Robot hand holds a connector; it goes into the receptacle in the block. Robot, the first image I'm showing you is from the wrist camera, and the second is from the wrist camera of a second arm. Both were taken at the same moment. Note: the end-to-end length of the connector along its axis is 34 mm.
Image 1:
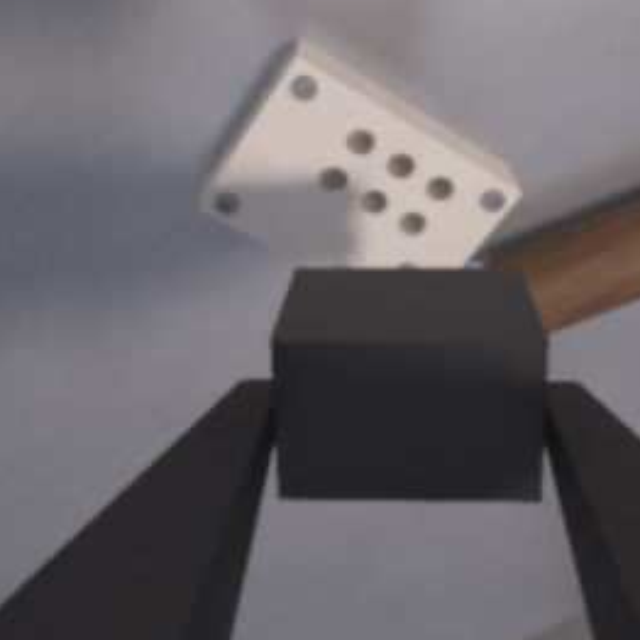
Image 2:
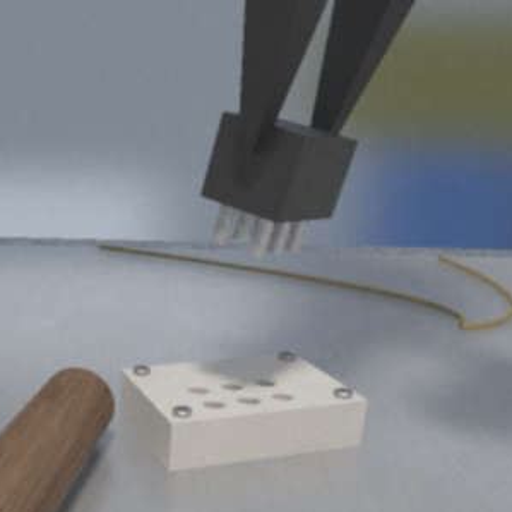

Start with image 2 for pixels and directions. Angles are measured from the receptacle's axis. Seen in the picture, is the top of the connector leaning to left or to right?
right

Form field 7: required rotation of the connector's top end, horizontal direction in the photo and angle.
Left, 12°
